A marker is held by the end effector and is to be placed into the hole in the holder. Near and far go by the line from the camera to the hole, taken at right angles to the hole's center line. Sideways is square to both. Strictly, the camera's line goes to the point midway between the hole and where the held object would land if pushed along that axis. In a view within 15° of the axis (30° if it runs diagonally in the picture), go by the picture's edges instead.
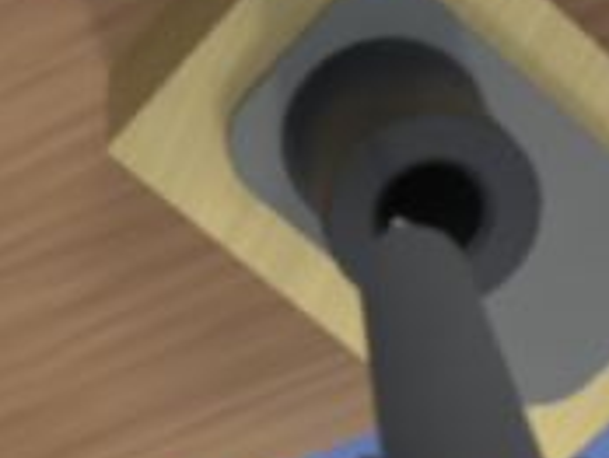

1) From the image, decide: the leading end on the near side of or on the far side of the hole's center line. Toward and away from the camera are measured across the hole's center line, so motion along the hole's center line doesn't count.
near side

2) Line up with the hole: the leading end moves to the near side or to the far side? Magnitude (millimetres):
3 mm to the far side

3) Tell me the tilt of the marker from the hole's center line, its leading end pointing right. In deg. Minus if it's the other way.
3

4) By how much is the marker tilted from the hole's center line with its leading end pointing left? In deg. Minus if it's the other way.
-3

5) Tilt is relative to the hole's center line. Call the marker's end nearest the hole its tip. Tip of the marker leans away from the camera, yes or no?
Yes

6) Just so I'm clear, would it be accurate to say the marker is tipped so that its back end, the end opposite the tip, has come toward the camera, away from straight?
Yes
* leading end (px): (398, 223)
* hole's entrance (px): (433, 215)
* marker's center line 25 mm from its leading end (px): (411, 272)
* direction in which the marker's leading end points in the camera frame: [0.17, -0.26, 0.95]
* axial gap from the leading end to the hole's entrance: 4 mm
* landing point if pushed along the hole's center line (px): (393, 214)
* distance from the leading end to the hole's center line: 6 mm
